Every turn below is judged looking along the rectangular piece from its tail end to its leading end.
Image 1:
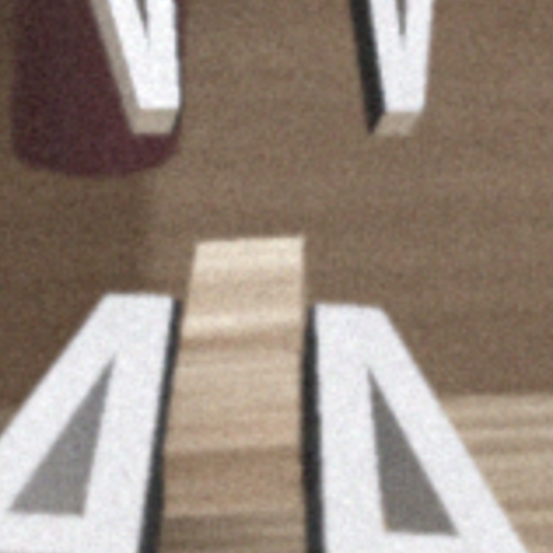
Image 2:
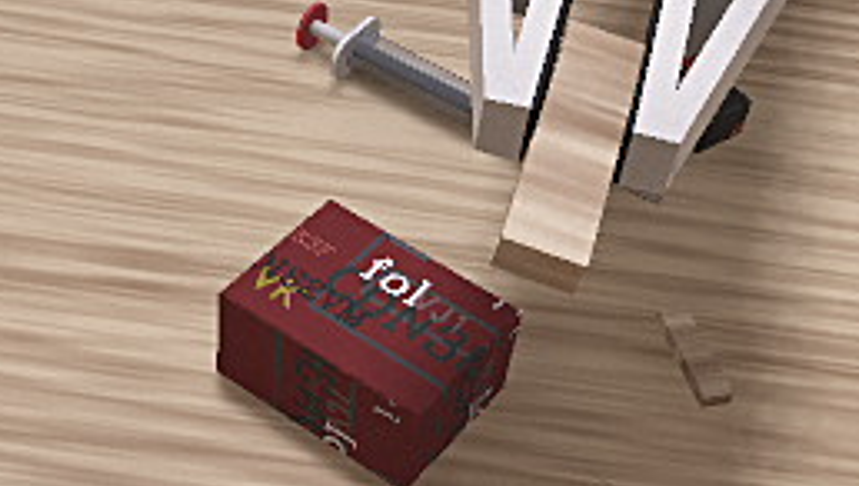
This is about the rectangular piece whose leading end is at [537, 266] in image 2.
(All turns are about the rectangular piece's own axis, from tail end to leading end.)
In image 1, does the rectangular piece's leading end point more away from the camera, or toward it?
Away
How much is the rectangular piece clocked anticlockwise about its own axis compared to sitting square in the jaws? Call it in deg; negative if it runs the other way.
7
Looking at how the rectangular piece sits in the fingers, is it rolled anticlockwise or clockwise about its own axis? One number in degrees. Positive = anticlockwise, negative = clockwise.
7
